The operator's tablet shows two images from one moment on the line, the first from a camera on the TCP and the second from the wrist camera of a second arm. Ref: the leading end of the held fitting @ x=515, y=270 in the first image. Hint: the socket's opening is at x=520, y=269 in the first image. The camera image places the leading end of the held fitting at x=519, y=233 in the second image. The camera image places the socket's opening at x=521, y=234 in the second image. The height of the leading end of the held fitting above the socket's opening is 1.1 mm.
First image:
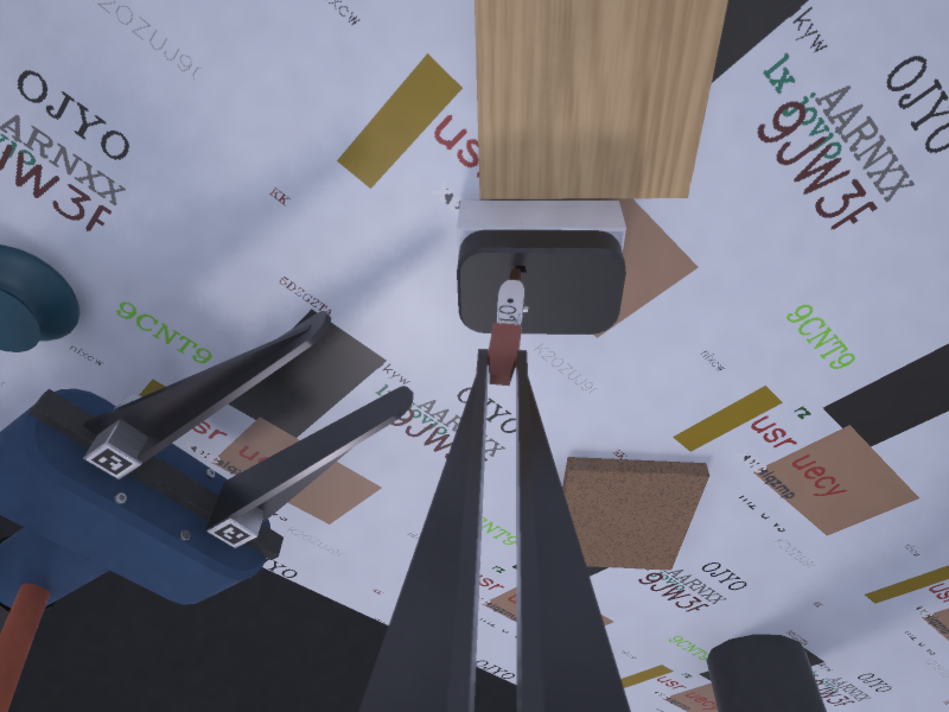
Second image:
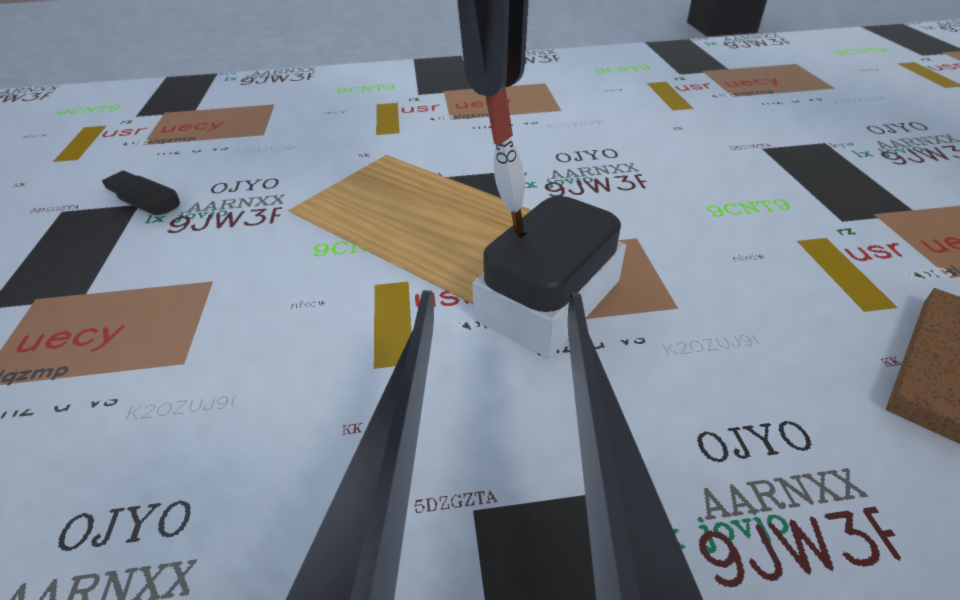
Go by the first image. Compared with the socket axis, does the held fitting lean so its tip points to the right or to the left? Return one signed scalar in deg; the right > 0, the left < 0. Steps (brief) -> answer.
Tip at x=515, y=270
50 mm back along its center line: x=506, y=335
If it were straight, that would be at x=516, y=355
The difference has a component of 9.7 px to the left
At about 3.14 px/mm, that's 9.7 / 3.14 = 3.1 mm
Its tail end leans asin(3.1 / 50) = 4° that way, so its tip points to the right
Answer: 4

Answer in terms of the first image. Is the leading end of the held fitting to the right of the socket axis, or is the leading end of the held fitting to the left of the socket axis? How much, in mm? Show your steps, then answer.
Tip at x=515, y=270, socket at x=520, y=269
Gap along the axis ≈ 1.1 mm
Pushed straight in, it lands at x=515, y=268
Its miss has a component of 4.5 px to the left
Scale that way ≈ 2.61 px/mm
Offset = 4.5 / 2.61 = 1.7 mm
Answer: left, 1.7 mm

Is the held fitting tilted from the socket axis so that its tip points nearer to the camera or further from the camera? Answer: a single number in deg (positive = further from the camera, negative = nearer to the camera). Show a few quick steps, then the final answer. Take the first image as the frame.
Tip at x=515, y=270
50 mm back along its center line: x=506, y=335
If it were straight, that would be at x=516, y=355
The difference has a component of 18.6 px nearer to the camera
At about 2.41 px/mm, that's 18.6 / 2.41 = 7.7 mm
Its tail end leans asin(7.7 / 50) = 9° that way, so its tip points further from the camera
Answer: 9
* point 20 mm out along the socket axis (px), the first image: x=520, y=299
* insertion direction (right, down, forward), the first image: [0.05, -0.65, 0.76]
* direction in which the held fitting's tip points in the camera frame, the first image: [0.12, -0.53, 0.84]
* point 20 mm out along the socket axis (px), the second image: x=523, y=195
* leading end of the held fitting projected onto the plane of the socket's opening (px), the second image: x=519, y=236
